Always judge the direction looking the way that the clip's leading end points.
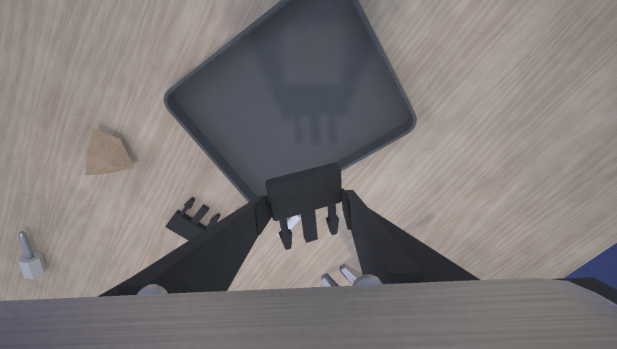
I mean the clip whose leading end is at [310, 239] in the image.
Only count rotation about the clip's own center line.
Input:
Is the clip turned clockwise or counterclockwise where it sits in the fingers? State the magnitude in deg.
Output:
counterclockwise, 20.5°
